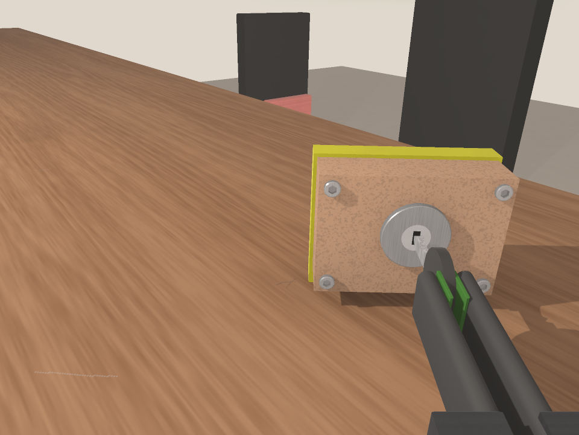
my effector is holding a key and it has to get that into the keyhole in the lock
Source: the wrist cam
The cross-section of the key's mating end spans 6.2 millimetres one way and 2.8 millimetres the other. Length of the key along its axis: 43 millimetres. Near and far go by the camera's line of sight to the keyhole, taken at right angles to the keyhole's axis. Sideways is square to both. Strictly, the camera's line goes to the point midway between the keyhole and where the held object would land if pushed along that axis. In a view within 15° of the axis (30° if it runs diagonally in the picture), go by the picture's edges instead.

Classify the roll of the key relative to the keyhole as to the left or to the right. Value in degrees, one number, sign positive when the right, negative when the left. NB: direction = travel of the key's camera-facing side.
-1
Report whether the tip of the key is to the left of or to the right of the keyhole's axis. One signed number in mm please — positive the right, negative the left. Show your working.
Tip at x=417, y=237, keyhole at x=416, y=238
Gap along the axis ≈ 1.7 mm
Pushed straight in, it lands at x=416, y=236
Its miss has a component of 1.1 px to the right
Scale that way ≈ 2.47 px/mm
Offset = 1.1 / 2.47 = 0.4 mm
So: 0.4
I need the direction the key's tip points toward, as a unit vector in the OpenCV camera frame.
[0.00, -0.48, 0.88]
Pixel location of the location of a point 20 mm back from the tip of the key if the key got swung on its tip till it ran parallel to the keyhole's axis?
x=429, y=263
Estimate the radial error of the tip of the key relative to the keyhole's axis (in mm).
0.9 mm
